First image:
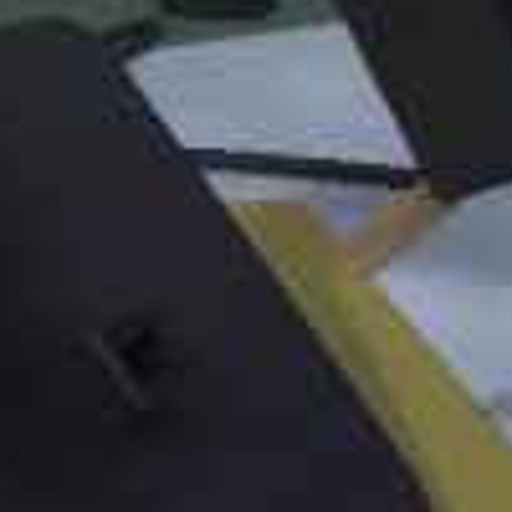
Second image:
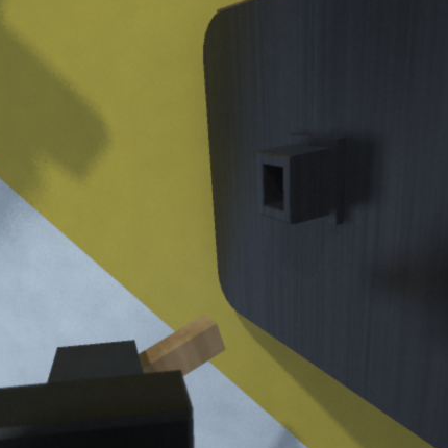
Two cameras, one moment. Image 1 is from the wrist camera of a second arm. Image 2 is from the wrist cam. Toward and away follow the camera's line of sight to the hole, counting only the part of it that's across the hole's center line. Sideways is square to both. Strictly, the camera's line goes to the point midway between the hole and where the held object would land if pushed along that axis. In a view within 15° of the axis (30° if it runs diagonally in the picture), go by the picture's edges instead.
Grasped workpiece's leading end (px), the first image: (354, 262)
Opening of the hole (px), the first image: (149, 352)
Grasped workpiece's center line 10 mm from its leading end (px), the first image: (403, 224)
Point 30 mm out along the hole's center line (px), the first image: (276, 240)
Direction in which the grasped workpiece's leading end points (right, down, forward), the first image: [-0.72, 0.50, 0.49]
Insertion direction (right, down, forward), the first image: [-0.62, 0.38, 0.69]
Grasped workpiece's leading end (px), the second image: (214, 331)
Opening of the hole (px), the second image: (272, 187)
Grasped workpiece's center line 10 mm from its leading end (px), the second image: (181, 352)
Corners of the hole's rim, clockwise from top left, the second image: (262, 164), (282, 167), (283, 210), (263, 205)
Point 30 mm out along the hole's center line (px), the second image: (148, 216)
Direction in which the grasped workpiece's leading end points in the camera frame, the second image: [0.85, -0.47, 0.22]
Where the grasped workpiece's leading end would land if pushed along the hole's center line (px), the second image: (264, 315)
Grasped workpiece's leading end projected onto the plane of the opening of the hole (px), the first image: (296, 310)
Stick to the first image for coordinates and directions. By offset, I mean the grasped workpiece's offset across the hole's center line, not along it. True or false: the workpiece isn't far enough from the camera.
False
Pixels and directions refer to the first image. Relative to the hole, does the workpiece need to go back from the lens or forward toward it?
Forward toward the lens, 33.0 mm.
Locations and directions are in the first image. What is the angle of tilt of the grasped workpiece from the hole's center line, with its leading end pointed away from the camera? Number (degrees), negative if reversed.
-14
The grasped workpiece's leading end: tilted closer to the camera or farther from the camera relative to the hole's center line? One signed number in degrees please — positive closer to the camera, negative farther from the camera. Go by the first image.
14
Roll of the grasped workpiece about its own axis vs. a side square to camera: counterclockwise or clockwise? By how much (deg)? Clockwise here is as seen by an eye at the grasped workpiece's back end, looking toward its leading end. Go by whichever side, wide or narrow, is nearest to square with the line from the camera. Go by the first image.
Hard to tell from this view: probably between 19° clockwise and 12° counterclockwise. A closer look or another angle would help.
